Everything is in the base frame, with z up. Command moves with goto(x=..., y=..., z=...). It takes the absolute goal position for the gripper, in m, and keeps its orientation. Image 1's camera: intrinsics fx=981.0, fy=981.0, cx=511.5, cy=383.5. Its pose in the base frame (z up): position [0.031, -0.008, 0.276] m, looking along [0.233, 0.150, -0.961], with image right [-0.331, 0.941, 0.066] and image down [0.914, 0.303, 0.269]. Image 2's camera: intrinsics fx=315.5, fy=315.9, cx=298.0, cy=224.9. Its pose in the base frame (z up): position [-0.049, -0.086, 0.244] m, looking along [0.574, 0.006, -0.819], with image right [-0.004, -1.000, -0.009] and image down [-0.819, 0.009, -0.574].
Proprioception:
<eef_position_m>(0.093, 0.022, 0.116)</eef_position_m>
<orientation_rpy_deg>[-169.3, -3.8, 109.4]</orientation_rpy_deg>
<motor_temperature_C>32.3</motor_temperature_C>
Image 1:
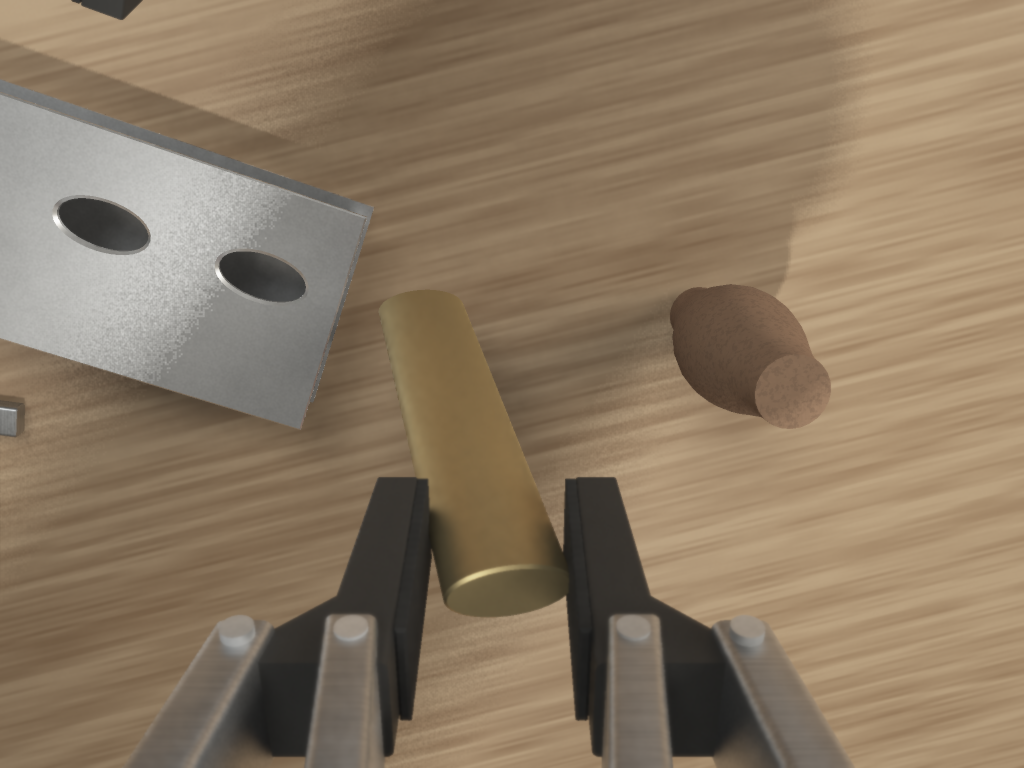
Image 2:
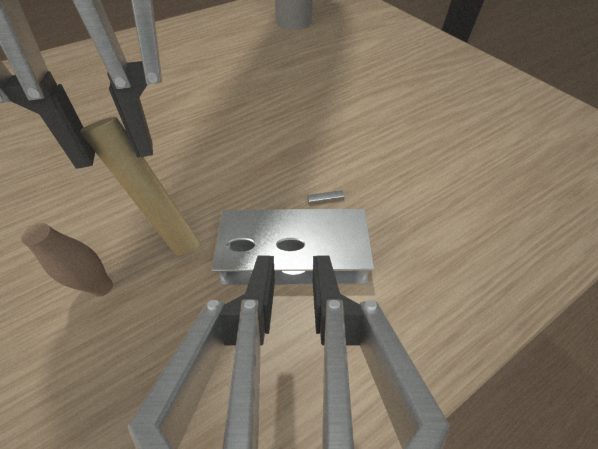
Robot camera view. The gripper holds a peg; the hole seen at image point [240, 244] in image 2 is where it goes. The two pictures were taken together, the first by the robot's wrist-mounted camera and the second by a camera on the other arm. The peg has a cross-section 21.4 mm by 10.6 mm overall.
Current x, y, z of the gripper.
(0.093, 0.022, 0.116)

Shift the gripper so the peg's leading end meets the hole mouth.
goto(x=0.099, y=-0.018, z=0.111)

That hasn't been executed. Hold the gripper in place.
goto(x=0.093, y=0.022, z=0.116)
